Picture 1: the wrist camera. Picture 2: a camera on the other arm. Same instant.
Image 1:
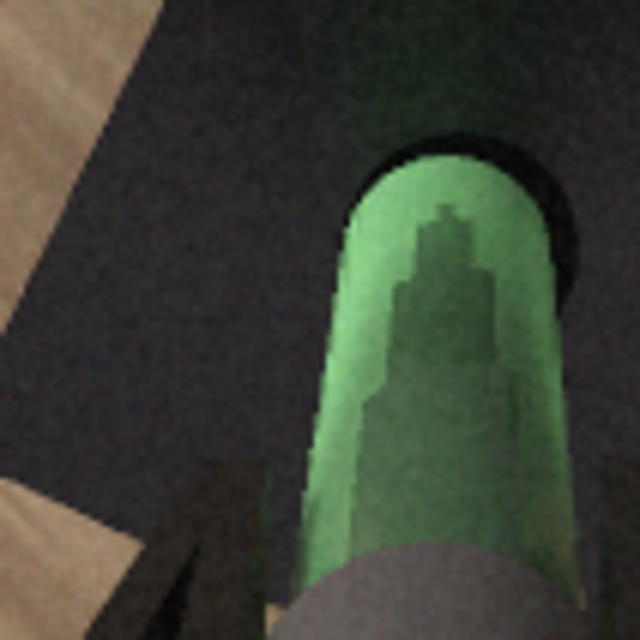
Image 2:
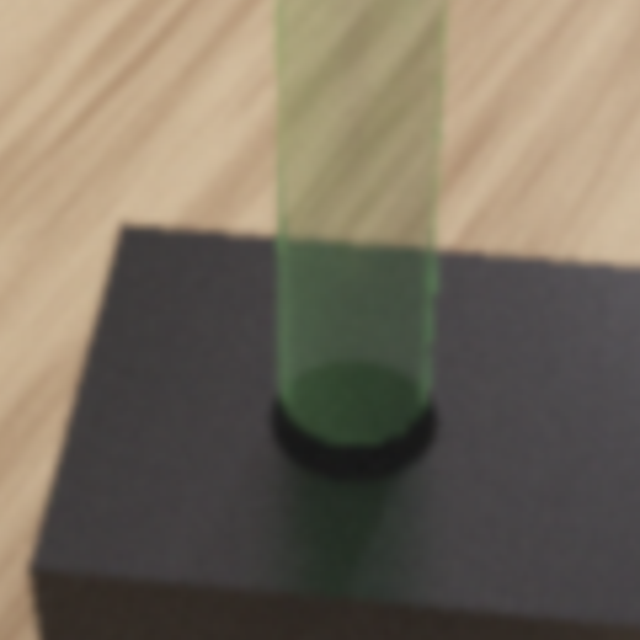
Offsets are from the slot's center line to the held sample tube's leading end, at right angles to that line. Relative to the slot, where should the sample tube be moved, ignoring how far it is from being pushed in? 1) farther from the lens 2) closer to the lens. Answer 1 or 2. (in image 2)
2
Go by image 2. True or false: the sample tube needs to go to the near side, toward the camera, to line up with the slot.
True
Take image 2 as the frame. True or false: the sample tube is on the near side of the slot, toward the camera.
False
